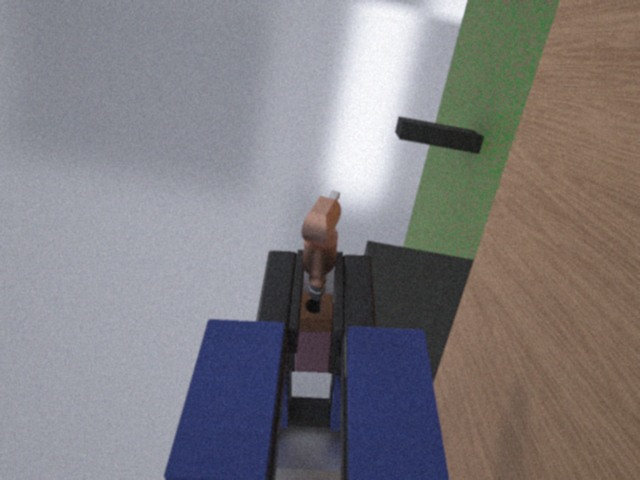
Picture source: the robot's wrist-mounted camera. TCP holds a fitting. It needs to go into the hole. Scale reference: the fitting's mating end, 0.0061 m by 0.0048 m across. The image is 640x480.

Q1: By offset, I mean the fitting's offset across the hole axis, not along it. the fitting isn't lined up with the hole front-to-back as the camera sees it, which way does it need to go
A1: back, away from the camera
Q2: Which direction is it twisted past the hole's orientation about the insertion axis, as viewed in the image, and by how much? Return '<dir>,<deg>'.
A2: clockwise,18.4
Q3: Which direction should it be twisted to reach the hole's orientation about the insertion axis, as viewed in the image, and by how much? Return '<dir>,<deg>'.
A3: counterclockwise,18.4
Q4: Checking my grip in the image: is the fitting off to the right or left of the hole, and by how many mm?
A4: Right, 1 mm
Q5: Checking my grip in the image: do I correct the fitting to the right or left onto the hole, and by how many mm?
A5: Left, 1 mm
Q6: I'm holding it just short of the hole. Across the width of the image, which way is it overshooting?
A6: To the right.
